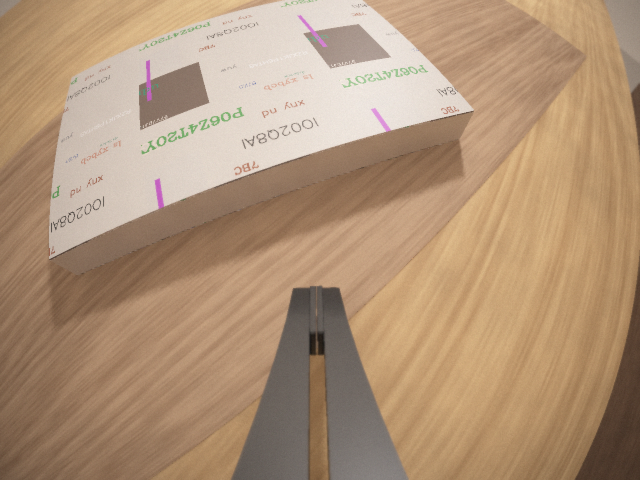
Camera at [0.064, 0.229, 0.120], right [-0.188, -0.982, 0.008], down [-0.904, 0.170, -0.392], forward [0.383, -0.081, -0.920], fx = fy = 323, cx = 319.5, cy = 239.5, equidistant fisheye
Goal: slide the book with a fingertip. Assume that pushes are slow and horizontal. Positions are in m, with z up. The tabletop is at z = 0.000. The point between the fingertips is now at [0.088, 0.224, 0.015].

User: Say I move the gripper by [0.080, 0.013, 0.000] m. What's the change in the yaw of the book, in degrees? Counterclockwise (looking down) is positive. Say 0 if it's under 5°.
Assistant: 0
